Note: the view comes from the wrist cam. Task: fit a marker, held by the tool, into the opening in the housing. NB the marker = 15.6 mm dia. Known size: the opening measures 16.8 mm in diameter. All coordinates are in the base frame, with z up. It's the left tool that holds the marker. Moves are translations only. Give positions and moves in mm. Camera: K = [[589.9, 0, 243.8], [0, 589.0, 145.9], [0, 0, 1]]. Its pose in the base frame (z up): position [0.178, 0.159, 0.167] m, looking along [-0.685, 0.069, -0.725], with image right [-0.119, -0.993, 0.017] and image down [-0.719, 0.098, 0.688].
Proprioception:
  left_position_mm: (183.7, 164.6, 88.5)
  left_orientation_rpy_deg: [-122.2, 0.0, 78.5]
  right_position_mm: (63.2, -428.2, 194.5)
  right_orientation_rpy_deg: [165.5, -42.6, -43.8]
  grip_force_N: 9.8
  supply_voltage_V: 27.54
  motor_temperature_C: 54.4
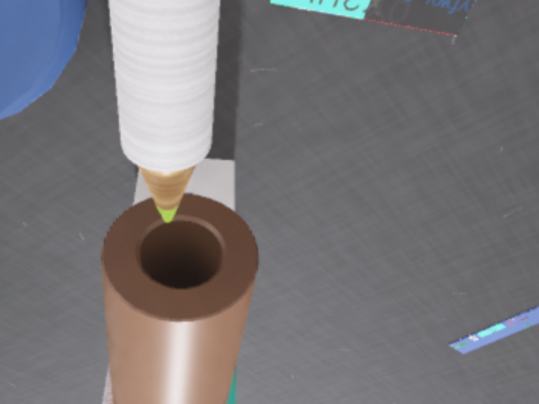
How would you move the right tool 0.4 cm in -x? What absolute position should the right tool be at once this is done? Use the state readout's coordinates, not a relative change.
(59.2, -428.2, 194.5)
